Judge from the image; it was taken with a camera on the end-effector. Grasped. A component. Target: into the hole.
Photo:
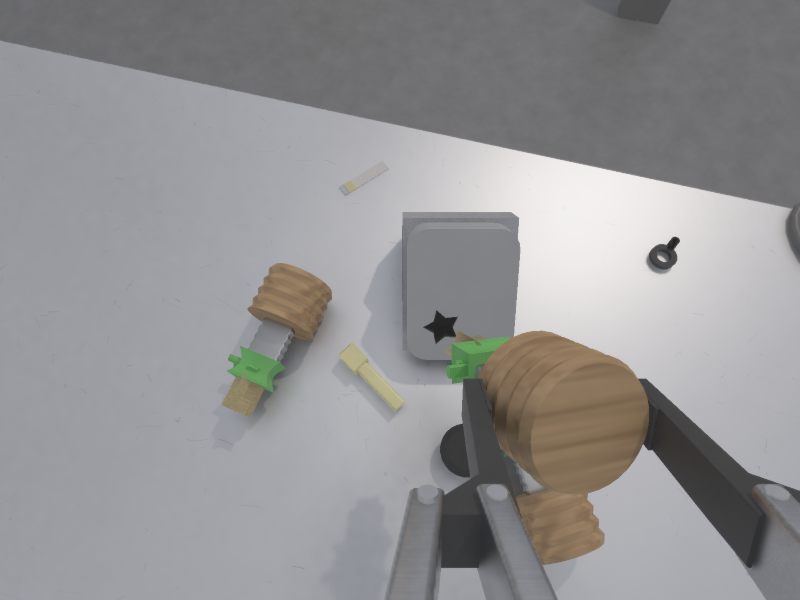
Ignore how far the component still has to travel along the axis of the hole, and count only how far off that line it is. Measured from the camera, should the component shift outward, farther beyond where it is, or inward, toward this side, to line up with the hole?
Outward
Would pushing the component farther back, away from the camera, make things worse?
No
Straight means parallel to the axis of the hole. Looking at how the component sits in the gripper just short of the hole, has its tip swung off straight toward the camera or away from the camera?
Its tip has swung 3° away from the camera.
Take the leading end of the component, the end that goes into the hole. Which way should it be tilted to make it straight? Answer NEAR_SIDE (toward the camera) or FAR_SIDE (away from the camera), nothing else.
NEAR_SIDE
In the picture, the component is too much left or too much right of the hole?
Too much right
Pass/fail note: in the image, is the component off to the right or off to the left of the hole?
Off to the right
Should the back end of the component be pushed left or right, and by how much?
Left, 19°
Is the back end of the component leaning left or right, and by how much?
Right, 19°
